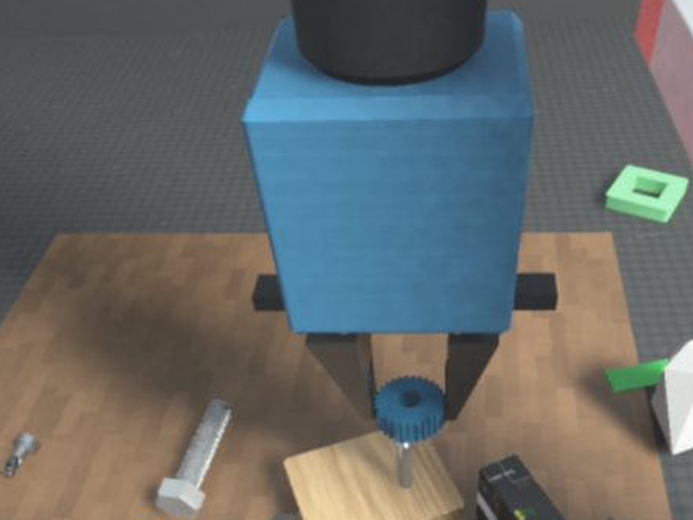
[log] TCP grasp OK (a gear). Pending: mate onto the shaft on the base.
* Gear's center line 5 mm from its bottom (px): [410, 408]
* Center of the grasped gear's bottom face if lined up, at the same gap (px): [401, 418]

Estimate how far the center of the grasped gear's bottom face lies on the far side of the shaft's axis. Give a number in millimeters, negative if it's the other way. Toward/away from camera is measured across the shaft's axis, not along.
+0.2

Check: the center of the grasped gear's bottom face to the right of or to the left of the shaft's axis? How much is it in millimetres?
Right, 3.7 mm

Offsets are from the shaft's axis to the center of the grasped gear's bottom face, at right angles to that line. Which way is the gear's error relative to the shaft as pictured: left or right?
Right
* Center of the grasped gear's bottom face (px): [410, 417]
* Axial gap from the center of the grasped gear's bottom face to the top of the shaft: 12.1 mm
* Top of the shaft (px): [402, 439]
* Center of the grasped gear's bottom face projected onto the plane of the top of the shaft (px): [411, 439]
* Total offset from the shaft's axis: 3.7 mm
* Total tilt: 0.0°
